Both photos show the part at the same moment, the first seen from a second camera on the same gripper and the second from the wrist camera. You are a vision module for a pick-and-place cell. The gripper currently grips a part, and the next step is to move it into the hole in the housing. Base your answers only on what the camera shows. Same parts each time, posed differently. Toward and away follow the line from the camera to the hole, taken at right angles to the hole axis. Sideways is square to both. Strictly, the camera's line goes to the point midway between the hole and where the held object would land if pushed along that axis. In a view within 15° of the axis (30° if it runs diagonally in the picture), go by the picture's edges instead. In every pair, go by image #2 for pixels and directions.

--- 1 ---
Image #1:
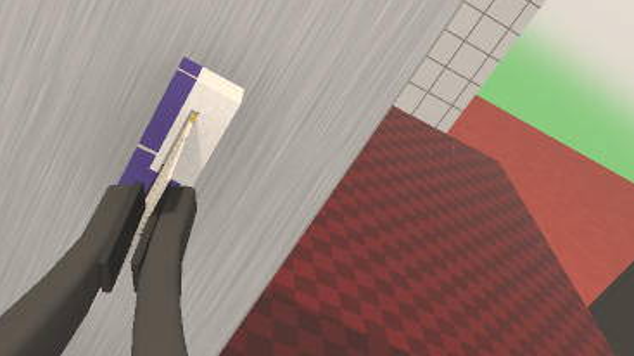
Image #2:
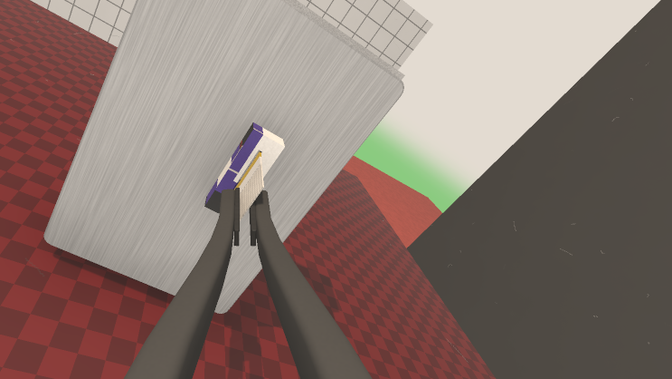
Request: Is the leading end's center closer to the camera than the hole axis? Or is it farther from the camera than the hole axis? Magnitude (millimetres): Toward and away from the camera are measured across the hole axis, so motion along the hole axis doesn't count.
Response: 0 mm
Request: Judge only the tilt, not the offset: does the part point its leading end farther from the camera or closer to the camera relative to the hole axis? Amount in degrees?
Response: 0°
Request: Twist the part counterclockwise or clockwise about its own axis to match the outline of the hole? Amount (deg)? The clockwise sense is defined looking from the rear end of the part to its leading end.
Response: 0°
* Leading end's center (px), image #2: (242, 178)
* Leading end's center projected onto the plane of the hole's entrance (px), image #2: (242, 178)
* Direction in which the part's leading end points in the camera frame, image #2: [0.00, -0.48, 0.88]

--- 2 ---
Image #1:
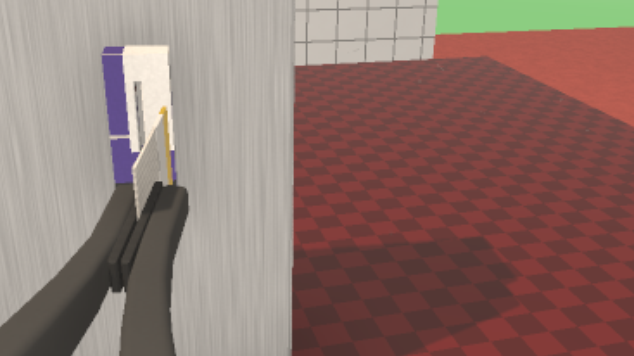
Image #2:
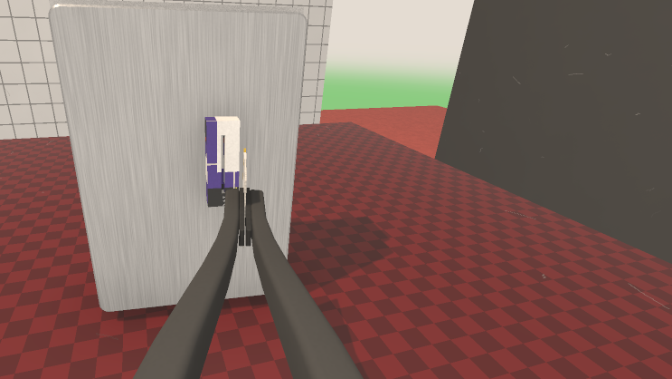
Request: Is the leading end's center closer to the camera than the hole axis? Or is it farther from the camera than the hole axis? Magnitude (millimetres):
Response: Farther, 2 mm
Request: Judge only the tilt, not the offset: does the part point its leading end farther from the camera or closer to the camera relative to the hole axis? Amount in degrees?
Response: 0°
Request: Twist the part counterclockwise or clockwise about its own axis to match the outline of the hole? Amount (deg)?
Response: 0°
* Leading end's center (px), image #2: (243, 179)
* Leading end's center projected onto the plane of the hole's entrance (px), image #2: (237, 165)
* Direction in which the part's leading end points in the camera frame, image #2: [-0.01, -0.46, 0.89]
